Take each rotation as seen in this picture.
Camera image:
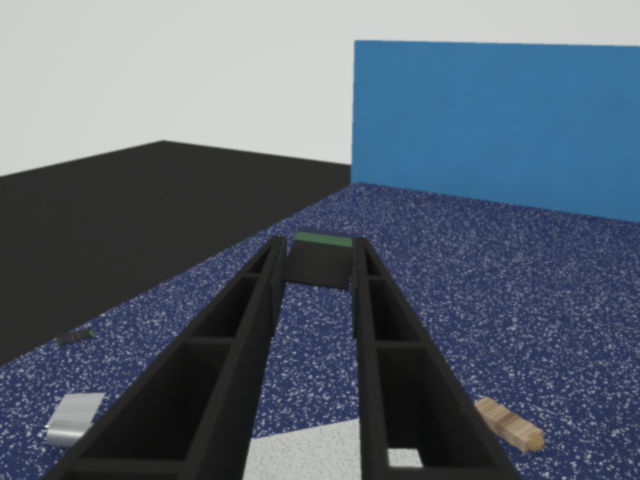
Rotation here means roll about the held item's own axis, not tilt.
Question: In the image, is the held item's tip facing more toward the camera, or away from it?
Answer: Away

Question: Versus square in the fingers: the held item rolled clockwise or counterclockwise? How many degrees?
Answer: 6 degrees clockwise
